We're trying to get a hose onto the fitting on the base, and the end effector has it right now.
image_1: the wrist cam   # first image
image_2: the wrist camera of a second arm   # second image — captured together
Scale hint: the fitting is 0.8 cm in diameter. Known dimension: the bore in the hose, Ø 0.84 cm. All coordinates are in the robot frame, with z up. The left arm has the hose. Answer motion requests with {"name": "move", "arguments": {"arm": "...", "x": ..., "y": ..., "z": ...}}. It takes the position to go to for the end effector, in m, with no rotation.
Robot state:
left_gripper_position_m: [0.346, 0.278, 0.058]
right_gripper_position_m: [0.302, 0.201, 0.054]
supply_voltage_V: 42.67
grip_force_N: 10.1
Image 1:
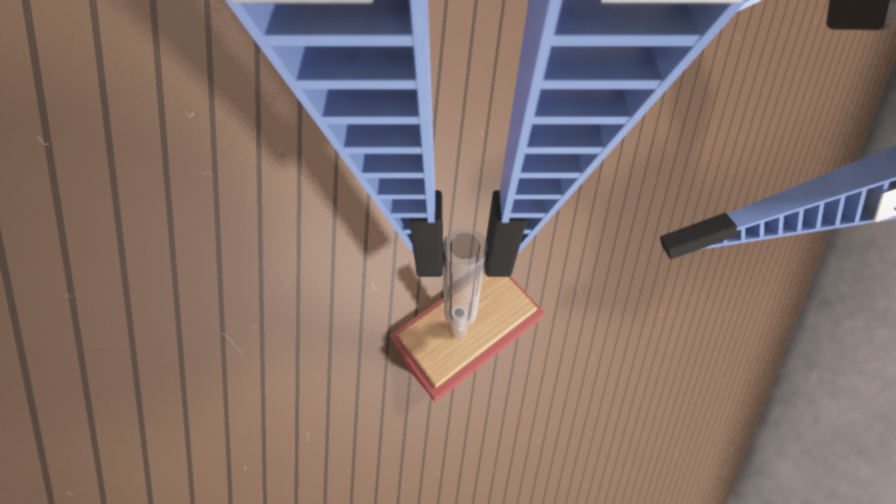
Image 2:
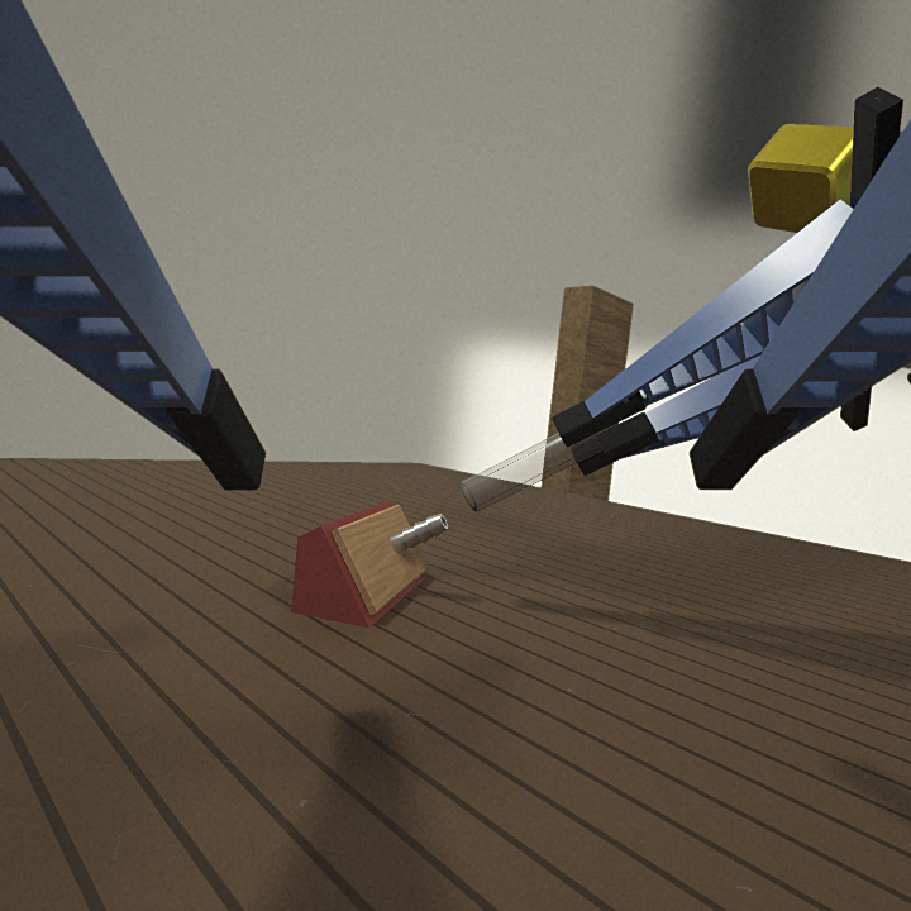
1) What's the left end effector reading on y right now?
0.278

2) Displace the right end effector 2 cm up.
{"name": "move", "arguments": {"arm": "right", "x": 0.302, "y": 0.201, "z": 0.074}}

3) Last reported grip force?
10.1 N
